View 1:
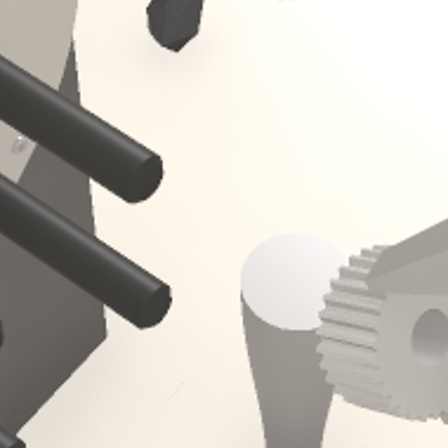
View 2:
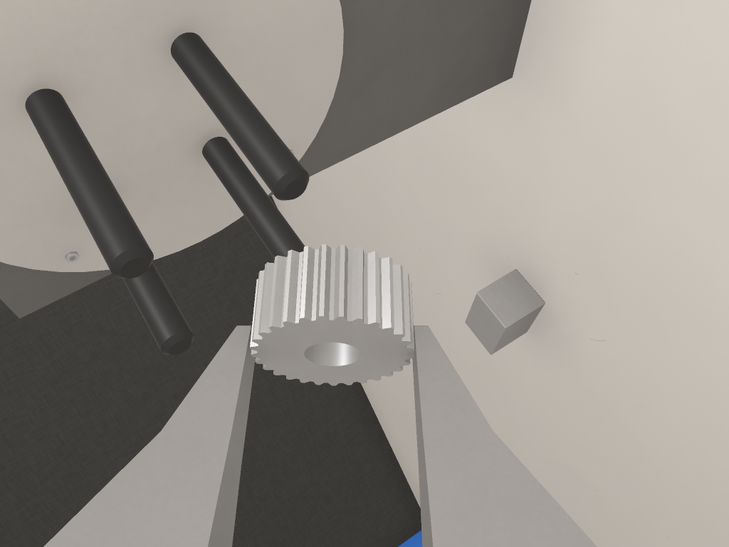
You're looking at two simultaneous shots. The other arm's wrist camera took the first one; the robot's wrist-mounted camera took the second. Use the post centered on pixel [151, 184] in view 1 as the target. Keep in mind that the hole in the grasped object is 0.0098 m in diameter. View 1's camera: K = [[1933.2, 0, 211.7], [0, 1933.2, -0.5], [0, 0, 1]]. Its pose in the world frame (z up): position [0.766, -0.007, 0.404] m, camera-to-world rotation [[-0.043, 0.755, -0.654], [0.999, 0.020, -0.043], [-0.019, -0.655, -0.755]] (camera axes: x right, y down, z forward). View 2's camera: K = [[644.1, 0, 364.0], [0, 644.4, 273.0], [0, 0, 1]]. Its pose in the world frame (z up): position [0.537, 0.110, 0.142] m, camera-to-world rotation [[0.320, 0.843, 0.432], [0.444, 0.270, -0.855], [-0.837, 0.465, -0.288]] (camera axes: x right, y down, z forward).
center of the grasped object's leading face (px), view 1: [374, 325]
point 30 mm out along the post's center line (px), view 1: [297, 277]
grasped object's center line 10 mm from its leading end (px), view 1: [416, 334]
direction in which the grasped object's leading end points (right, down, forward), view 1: [-0.65, -0.03, 0.76]
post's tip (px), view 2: [135, 268]
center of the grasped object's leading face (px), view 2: [334, 287]
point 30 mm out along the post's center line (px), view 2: [195, 377]
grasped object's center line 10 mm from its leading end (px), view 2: [333, 337]
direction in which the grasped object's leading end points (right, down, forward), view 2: [0.00, -0.85, 0.53]
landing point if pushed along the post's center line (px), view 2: [243, 163]
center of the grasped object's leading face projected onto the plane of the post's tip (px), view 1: [212, 221]
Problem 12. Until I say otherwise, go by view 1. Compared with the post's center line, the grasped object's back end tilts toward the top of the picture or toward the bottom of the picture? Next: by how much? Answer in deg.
up, 15 degrees
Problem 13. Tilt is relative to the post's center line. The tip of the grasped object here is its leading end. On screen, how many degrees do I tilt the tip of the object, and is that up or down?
15°, up
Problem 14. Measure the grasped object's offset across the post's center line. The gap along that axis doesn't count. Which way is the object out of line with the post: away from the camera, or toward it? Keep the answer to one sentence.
It is out of line away from the camera.
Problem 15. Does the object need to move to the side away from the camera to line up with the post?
No
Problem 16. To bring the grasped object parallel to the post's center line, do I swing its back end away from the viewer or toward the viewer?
away
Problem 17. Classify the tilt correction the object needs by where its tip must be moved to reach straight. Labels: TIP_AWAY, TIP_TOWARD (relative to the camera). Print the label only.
TIP_TOWARD
